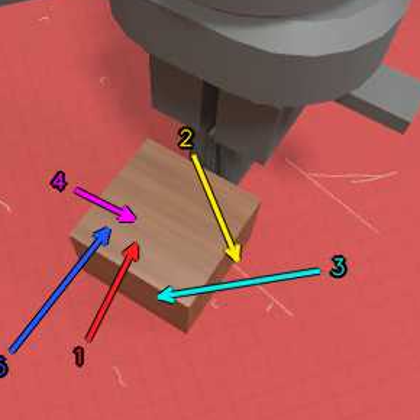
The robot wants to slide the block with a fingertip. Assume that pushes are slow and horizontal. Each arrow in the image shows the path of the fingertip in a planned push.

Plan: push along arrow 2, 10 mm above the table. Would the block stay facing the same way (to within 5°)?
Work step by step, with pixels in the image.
The push goes from (194, 156) to (236, 259).
In the image, it goes mostly down.
The center of mass is at (167, 236). Projected to the push's height, it's at (167, 242).
The push's line passes right of the center of mass.
Pushing down, right of the center of mass, turns it clockwise.
Answer: No
